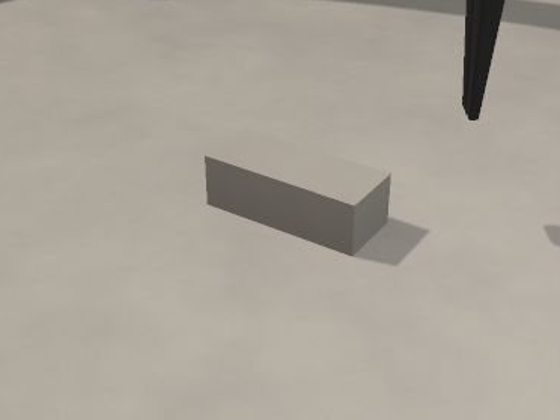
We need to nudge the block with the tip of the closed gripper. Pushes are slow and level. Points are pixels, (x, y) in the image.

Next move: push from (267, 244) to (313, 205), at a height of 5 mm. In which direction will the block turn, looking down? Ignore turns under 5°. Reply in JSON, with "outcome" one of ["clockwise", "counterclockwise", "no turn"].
{"outcome": "counterclockwise"}
